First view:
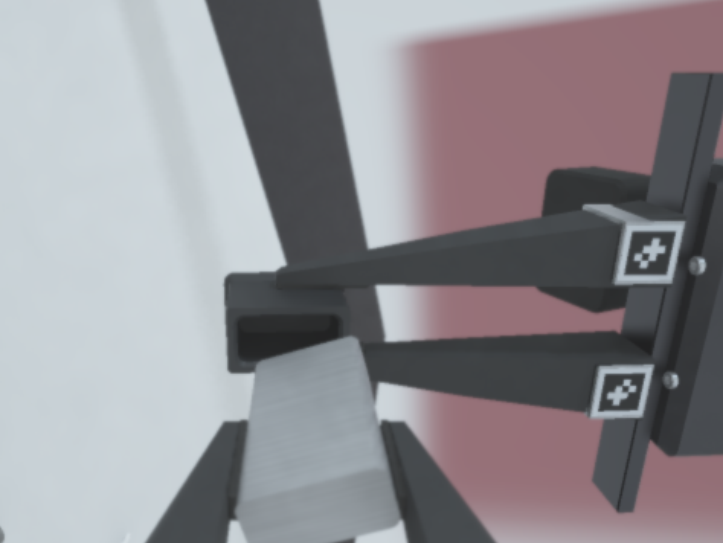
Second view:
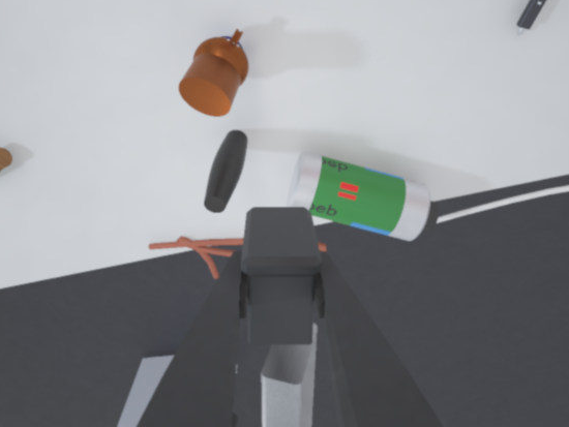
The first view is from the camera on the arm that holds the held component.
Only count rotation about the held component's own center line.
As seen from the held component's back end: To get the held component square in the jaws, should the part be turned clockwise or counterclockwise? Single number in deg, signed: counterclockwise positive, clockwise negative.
-17
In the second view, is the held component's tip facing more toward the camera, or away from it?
Toward
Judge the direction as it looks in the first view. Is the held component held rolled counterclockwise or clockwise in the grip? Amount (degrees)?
17 deg counterclockwise
